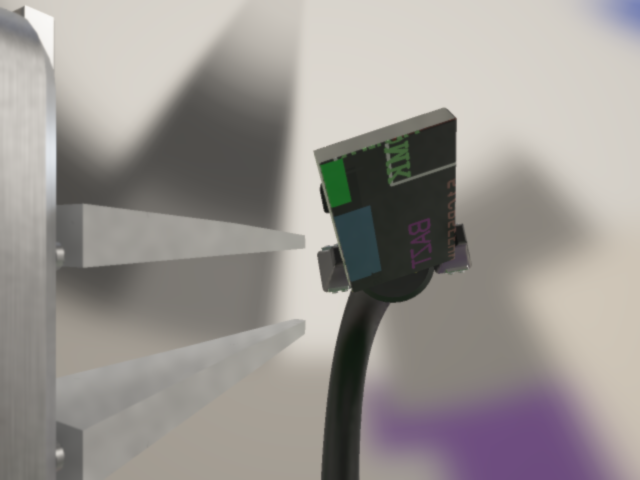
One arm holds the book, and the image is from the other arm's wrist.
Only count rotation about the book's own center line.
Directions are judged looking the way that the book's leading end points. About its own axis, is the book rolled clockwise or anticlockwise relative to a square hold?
Clockwise
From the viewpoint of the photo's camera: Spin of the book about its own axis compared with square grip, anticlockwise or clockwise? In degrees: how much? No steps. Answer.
11.5° anticlockwise
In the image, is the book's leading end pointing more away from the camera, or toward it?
Toward
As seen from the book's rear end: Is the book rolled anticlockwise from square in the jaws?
No
